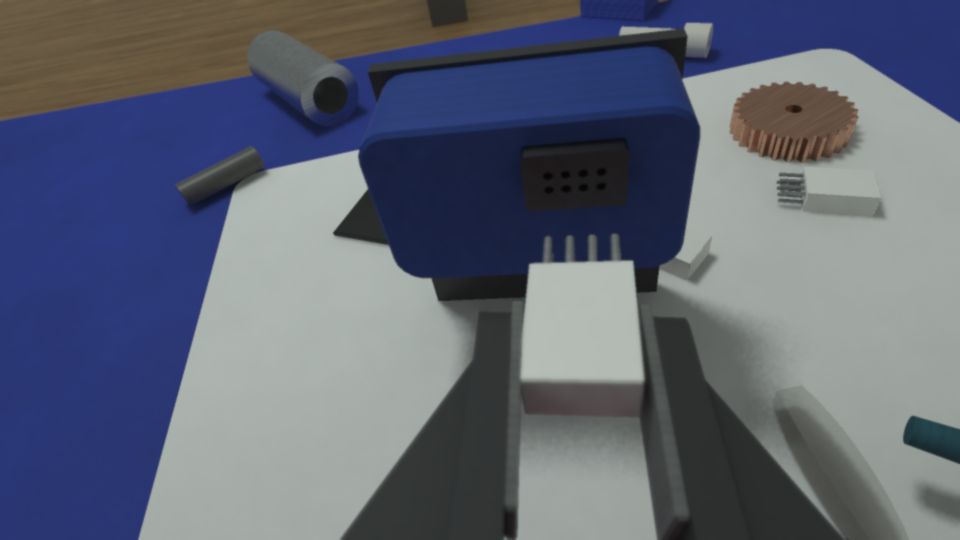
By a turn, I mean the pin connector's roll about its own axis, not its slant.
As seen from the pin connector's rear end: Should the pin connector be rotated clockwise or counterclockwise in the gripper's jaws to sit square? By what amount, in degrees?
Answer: 7.3° clockwise

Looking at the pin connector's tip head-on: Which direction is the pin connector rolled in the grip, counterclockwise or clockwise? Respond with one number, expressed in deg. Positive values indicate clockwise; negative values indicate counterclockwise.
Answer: +7.3

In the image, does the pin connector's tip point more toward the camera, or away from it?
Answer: away

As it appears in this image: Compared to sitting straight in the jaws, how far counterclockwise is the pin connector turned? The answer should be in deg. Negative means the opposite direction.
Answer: +7.3

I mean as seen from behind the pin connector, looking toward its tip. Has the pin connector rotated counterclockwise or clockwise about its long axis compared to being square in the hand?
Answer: counterclockwise
